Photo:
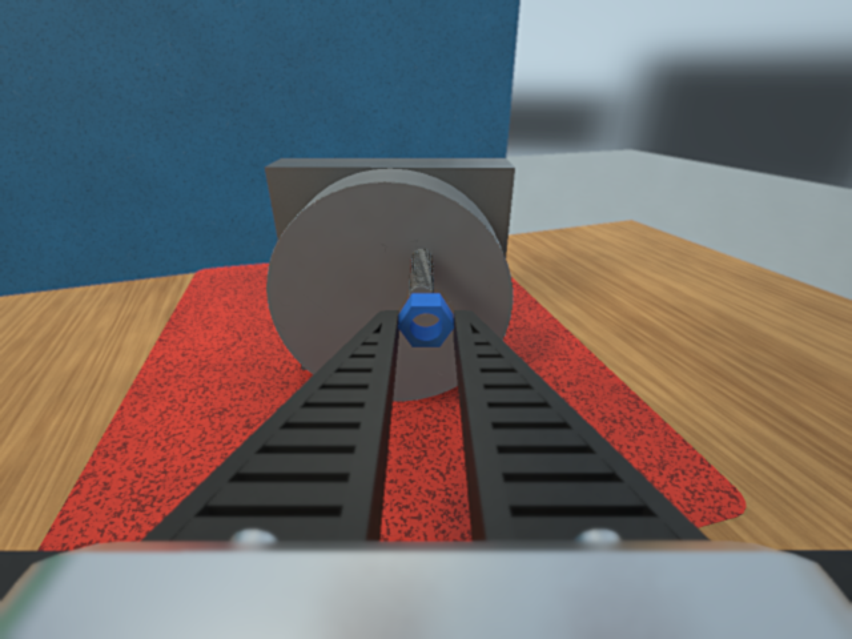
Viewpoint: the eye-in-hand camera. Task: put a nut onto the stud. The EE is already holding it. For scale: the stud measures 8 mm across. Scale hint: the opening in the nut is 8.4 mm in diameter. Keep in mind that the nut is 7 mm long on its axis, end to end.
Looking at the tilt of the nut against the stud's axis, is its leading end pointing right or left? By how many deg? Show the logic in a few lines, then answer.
Leading end at (425, 313)
10 mm back along its center line: (426, 334)
If it were straight, that would be at (425, 332)
The difference has a component of 0.5 px right
At about 3.96 px/mm, that's 0.5 / 3.96 = 0.1 mm
Its rear end leans asin(0.1 / 10) = 1° that way, so its leading end points left
Answer: left, 1°
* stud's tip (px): (420, 297)
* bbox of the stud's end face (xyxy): [408, 286, 433, 309]
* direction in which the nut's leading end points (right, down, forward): [-0.01, -0.53, 0.85]
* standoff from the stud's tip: 10.4 mm
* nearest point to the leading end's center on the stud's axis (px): (420, 315)
